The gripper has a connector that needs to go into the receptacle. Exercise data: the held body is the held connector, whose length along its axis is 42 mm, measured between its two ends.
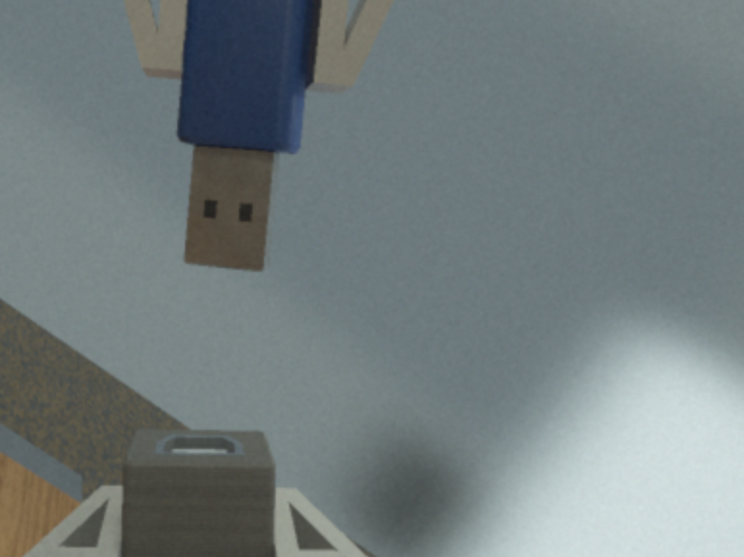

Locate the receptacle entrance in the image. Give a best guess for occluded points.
(199, 444)

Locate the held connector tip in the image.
(229, 265)

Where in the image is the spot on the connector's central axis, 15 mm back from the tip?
(242, 118)

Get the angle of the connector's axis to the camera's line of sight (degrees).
84

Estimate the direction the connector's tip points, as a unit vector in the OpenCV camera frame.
[-0.09, 0.99, 0.07]

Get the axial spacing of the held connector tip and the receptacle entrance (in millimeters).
22

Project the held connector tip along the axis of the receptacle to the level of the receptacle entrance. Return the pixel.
(226, 475)

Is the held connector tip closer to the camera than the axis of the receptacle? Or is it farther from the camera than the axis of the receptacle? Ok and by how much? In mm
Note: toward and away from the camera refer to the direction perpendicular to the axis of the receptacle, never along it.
12 mm closer

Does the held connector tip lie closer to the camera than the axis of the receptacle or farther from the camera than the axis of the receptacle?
closer

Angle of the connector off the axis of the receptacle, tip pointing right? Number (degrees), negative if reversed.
-4

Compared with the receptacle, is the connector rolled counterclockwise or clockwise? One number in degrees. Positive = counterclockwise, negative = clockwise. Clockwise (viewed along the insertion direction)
-12

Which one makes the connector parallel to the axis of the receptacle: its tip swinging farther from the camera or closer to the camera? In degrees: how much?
4° closer

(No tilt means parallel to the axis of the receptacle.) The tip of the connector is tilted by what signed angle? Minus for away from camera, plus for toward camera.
-4°

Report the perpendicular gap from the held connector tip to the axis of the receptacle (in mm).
13
